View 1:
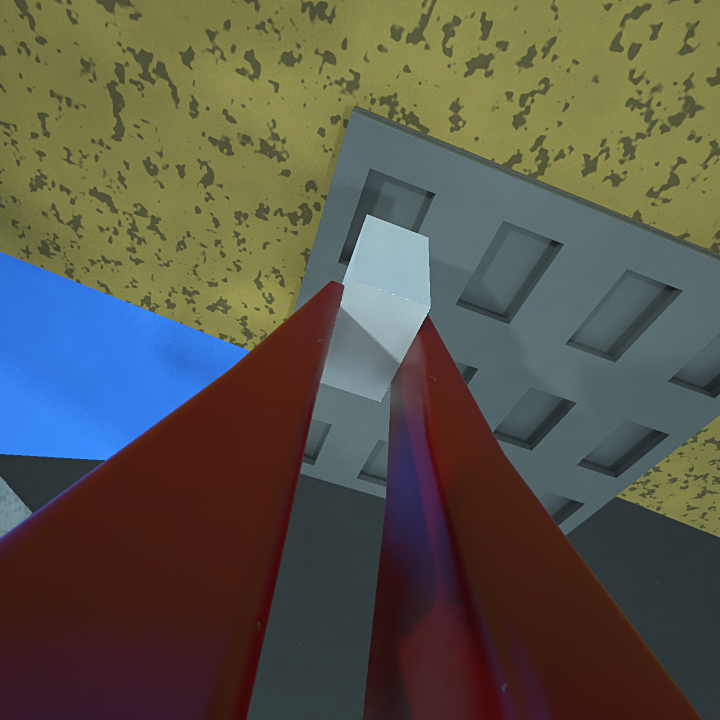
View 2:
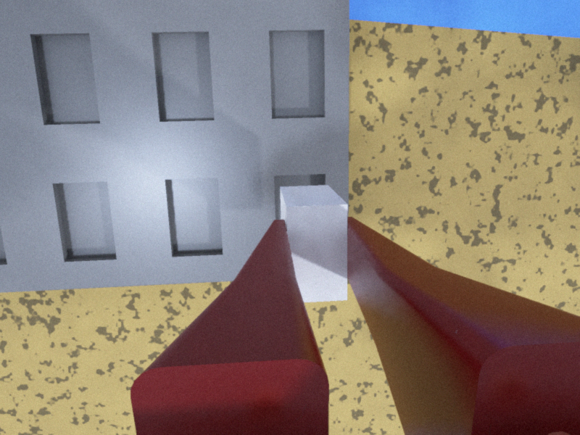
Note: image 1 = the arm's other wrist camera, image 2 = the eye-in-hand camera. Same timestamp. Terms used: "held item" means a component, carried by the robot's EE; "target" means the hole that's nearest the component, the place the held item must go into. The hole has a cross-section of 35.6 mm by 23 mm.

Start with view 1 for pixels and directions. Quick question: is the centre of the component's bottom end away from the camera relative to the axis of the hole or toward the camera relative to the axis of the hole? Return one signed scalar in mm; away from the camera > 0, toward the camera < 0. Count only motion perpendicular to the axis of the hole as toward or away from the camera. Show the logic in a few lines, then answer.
View 1: leading end at [378, 272], hole at [383, 230]
View 2: leading end at [304, 225], hole at [300, 213]
Let g be the gap along the axis, d the offset away from view 1's camera, and s the offset to the right in view 1
s ≈ 0.5 mm
In view 1 it looks 12.3 mm out along the axis: 0.38 g + 0.93 d = 12.3
In view 2 it looks 4.8 mm out along the axis: 0.24 g - 0.96 d - 0.16 s = 4.8
Solving: g = 27.8 mm, d = 1.9 mm
=> 1.9
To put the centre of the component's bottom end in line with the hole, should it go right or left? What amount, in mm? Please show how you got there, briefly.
Leading end at [378, 272], hole at [383, 230]
Gap along the axis ≈ 28.0 mm
Pushed straight in, it lands at [384, 235]
Its miss has a component of 1.5 px right
Scale that way ≈ 2.85 px/mm
Offset = 1.5 / 2.85 = 0.5 mm
=> Left, 0.5 mm
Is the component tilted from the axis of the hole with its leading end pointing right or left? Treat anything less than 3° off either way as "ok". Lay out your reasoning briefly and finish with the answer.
Leading end at [378, 272]
30 mm back along its center line: [369, 328]
If it were straight, that would be at [370, 328]
The difference has a component of 0.3 px left
At about 4.0 px/mm, that's 0.3 / 4.0 = 0.1 mm
Its back end leans asin(0.1 / 30) = 0° that way
=> ok
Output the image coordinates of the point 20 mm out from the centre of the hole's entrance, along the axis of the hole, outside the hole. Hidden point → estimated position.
[379, 255]
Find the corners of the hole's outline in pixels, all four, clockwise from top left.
[369, 168], [435, 193], [395, 283], [337, 262]
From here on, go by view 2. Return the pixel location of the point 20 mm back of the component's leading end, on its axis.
[310, 239]
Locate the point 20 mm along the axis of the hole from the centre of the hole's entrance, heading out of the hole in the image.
[305, 224]
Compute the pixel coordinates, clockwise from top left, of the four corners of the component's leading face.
[280, 186], [328, 185], [328, 261], [282, 263]
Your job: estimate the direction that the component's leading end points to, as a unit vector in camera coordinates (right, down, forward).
[-0.07, -0.23, 0.97]
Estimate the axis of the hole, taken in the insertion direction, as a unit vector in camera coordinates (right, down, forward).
[-0.07, -0.23, 0.97]
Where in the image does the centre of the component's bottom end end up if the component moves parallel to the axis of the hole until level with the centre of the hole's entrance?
[298, 210]
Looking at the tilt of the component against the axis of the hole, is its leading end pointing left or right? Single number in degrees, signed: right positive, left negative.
0
